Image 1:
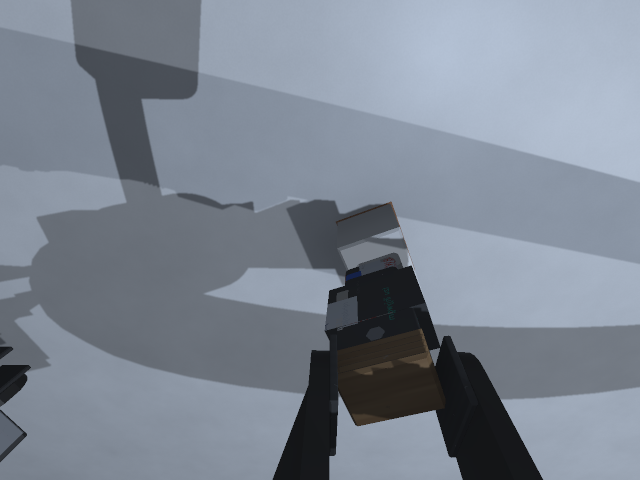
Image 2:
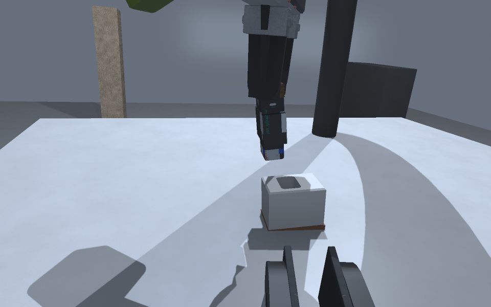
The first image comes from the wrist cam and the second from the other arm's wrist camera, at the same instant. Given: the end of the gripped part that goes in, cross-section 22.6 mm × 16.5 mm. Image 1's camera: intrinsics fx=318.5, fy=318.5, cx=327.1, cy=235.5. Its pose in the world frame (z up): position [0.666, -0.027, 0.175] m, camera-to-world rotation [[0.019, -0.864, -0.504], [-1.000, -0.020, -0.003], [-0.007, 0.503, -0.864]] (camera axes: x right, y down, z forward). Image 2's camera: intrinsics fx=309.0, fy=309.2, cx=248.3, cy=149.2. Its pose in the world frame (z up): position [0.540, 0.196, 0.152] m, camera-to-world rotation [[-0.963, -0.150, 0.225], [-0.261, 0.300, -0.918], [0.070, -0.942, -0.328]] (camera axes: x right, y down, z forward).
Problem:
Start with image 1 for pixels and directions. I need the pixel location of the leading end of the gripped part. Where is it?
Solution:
(374, 278)
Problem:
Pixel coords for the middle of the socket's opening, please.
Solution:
(380, 271)
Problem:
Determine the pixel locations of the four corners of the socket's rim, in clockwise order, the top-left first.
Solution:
(354, 265), (397, 251), (407, 277), (365, 290)
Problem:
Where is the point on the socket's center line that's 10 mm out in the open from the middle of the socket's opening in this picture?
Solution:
(383, 282)
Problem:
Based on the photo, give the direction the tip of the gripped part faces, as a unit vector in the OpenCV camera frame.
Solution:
[0.07, -0.38, 0.92]
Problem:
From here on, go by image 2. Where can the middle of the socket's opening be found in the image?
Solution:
(288, 182)
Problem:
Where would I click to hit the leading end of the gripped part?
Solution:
(272, 155)
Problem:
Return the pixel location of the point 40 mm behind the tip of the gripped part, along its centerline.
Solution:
(269, 108)
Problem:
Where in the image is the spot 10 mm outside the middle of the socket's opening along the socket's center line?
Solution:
(288, 172)
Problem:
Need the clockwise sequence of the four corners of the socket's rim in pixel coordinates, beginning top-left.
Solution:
(275, 177), (294, 176), (301, 187), (281, 189)
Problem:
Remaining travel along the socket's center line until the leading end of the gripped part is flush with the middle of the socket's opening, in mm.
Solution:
27 mm
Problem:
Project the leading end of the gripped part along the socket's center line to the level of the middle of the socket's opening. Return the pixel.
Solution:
(271, 184)
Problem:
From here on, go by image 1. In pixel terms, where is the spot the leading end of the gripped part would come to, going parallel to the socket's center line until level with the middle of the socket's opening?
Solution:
(369, 249)
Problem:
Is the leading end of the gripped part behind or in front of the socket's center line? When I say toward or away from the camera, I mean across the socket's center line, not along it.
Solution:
In front
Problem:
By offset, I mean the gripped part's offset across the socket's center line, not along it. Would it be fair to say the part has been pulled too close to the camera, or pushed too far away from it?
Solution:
pulled
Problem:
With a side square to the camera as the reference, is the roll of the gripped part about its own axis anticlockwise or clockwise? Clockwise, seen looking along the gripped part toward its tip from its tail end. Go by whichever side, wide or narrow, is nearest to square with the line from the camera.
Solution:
Anticlockwise
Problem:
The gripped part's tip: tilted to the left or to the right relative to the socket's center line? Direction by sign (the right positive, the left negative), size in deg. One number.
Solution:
1
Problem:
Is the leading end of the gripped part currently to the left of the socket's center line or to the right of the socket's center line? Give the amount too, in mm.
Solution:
Left, 4 mm
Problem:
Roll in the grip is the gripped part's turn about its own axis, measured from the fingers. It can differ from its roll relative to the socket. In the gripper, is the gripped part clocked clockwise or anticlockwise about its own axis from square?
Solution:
Anticlockwise
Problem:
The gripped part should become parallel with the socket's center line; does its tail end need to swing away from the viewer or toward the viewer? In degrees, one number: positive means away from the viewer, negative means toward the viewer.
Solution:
3
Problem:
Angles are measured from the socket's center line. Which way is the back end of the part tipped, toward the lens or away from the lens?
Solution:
Toward the lens
